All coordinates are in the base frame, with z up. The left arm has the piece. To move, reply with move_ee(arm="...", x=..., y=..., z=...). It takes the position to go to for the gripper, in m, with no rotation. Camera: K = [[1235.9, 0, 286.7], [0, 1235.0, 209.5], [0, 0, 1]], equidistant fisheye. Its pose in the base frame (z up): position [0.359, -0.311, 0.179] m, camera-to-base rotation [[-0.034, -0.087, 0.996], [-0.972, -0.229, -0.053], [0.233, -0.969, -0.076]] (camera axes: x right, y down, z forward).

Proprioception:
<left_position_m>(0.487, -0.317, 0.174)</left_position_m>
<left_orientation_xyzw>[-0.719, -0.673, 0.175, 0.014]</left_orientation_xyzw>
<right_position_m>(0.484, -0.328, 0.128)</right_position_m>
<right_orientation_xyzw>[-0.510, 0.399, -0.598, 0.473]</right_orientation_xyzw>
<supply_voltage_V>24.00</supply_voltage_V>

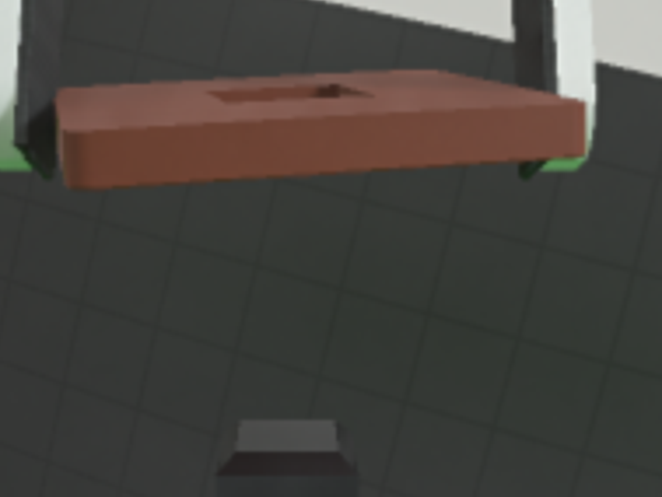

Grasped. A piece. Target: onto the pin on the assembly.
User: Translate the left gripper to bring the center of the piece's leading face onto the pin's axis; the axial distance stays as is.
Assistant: move_ee(arm="left", x=0.484, y=-0.317, z=0.174)
